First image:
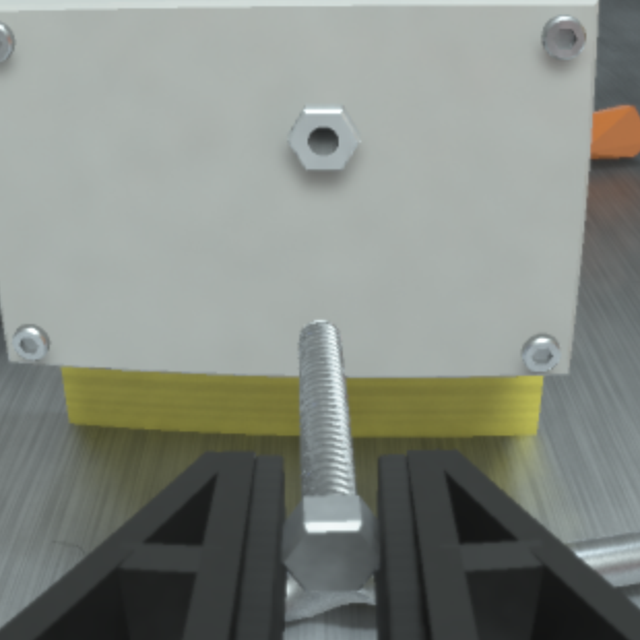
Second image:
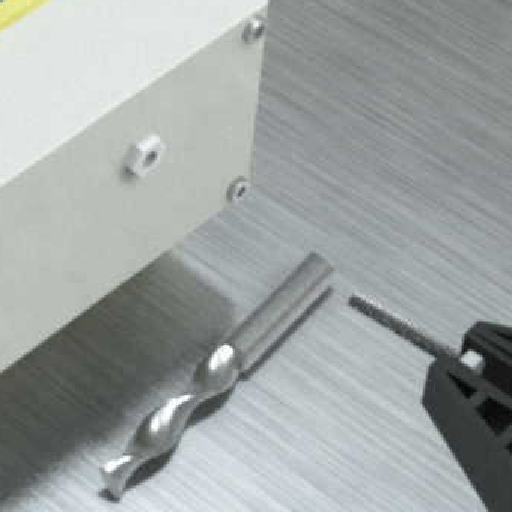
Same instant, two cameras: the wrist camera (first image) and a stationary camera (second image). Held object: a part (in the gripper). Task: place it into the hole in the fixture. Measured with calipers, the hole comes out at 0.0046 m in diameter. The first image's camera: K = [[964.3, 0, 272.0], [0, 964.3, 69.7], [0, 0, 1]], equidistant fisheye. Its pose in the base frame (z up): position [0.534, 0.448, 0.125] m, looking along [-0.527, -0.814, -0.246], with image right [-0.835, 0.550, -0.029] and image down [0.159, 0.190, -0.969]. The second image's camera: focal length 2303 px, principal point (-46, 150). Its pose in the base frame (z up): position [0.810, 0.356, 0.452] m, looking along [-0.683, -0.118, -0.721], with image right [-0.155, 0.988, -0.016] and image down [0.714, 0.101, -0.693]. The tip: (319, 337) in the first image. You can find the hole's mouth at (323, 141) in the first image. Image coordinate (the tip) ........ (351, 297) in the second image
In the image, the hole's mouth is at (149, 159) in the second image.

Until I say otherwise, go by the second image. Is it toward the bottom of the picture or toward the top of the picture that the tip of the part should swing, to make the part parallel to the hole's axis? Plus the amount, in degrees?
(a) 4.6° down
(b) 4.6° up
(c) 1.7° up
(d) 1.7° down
b
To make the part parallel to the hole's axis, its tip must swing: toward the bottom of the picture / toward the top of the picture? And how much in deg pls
4.6° up
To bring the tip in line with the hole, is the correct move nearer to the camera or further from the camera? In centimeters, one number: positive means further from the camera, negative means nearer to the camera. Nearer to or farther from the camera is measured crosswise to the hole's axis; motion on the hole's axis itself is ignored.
-0.13
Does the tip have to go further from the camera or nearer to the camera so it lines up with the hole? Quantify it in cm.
0.13 cm nearer
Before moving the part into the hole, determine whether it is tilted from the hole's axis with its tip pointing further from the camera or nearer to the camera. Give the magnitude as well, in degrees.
1.4° nearer
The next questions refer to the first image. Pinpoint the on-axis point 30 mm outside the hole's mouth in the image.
(312, 222)
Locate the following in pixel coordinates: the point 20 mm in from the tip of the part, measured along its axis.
(327, 464)
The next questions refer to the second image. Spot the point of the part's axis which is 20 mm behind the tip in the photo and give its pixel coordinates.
(431, 345)
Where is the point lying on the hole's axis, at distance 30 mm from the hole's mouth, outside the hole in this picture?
(249, 232)
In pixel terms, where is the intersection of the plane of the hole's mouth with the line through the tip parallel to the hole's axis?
(156, 154)
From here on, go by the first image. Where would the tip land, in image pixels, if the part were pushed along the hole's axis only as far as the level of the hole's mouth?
(338, 141)
